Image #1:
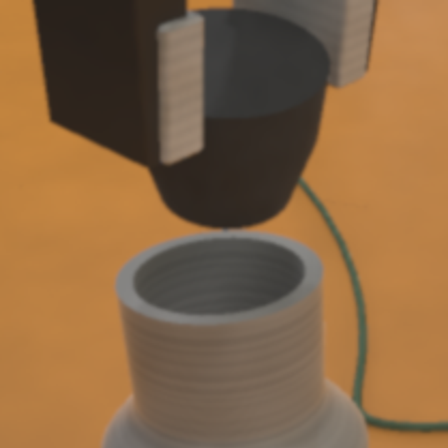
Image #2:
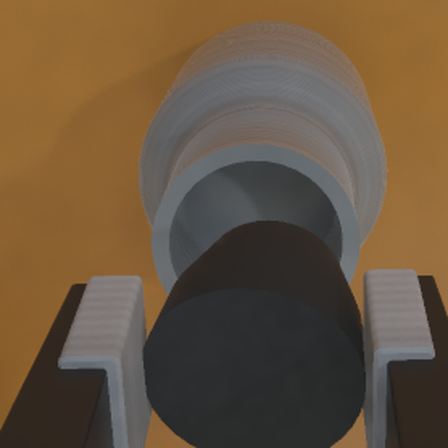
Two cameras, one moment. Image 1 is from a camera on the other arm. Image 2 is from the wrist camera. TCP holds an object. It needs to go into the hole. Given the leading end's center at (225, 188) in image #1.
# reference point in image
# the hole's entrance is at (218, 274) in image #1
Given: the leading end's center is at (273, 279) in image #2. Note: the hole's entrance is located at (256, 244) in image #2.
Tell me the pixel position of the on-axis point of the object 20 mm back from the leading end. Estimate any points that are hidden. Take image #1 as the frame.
(226, 76)
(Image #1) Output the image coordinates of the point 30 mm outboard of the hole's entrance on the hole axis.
(203, 99)
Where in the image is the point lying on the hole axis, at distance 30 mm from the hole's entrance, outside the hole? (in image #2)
(247, 326)
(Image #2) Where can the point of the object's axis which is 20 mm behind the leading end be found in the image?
(255, 367)
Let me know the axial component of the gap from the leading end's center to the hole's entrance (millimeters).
14.5 mm
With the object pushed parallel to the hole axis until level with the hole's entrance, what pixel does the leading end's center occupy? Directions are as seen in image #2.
(275, 243)
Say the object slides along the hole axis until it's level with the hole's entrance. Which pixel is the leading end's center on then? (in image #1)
(231, 267)
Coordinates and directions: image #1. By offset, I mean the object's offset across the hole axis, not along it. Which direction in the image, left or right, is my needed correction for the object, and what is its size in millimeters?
Left, 2.4 mm
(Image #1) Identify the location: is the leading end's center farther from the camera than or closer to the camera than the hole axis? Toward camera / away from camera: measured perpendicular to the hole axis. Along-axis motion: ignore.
farther
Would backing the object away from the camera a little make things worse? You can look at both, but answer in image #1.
Yes
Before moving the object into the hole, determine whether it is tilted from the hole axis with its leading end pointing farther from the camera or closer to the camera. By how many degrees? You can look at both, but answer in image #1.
farther, 14°
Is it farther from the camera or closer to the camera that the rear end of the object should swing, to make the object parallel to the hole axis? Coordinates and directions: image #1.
farther
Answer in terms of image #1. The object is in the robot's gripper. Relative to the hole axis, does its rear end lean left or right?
right
